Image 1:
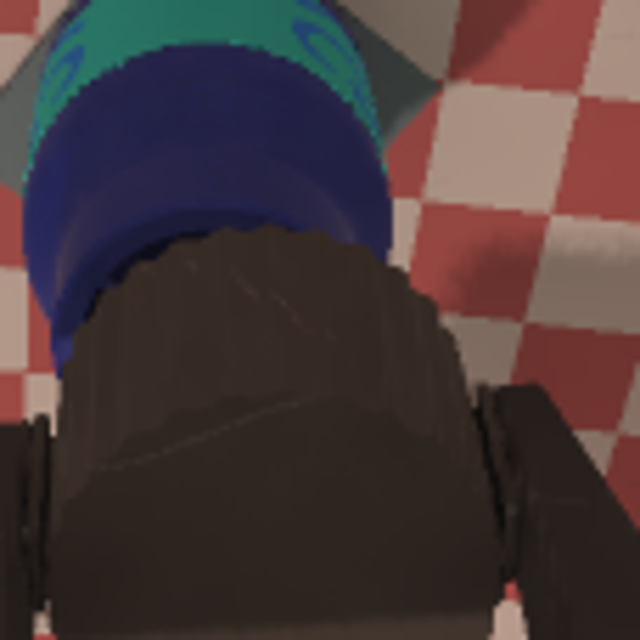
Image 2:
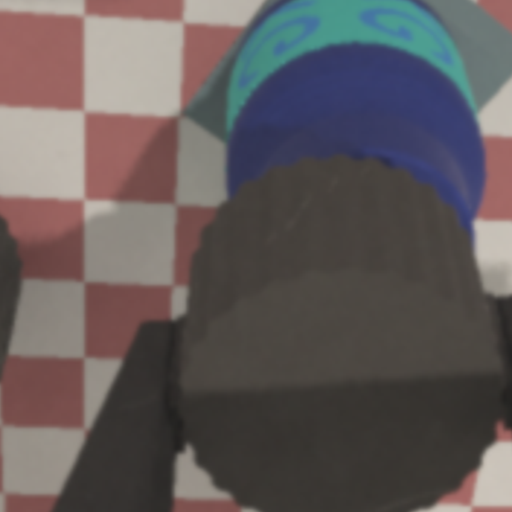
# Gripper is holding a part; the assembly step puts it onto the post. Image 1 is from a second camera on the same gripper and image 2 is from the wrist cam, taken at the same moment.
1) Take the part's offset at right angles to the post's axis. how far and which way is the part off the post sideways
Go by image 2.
3.7 mm left
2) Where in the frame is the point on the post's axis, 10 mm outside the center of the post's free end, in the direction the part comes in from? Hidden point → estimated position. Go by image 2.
(368, 301)
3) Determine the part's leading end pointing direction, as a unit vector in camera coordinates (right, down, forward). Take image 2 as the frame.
[-0.01, -0.62, 0.78]
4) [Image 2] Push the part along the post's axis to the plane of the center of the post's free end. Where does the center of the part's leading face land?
(330, 249)
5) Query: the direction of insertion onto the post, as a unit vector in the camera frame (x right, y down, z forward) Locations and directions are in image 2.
[-0.01, -0.62, 0.78]
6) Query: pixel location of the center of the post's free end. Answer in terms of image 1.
(211, 349)
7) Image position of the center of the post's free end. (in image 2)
(363, 254)
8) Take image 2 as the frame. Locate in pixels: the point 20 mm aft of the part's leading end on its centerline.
(340, 395)
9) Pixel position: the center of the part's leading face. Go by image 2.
(333, 287)
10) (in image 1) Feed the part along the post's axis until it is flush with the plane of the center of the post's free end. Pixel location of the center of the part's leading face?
(258, 356)
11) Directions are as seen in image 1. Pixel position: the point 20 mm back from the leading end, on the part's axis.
(272, 568)
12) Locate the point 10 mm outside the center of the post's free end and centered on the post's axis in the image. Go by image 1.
(213, 417)
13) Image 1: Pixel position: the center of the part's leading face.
(262, 410)
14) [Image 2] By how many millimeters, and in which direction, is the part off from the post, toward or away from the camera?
1.0 mm toward the camera
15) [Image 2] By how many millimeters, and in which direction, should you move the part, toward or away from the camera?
1.0 mm away from the camera
